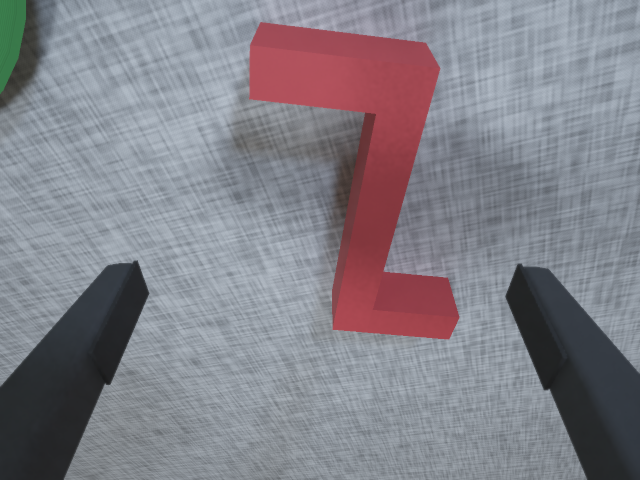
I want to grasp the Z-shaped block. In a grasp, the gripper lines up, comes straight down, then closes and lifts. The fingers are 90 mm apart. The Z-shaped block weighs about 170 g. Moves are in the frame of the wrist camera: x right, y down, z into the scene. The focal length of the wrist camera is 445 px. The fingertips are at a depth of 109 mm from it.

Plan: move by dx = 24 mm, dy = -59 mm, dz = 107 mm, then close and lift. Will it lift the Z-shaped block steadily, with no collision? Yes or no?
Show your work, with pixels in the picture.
Open fingertips: [280, 137] and [466, 138]
Their height above the table: 9 mm
Way in: clear.
The fingers overlap it by 25 mm from their tips.
Width at the pads: 21 mm
Once gripped, the pads press on it head-on.
Weight: about 170 g
Center of mass: [371, 209], 37 mm horizontally from the middle of where it's gripped
The pads can hold that.
Answer: Yes
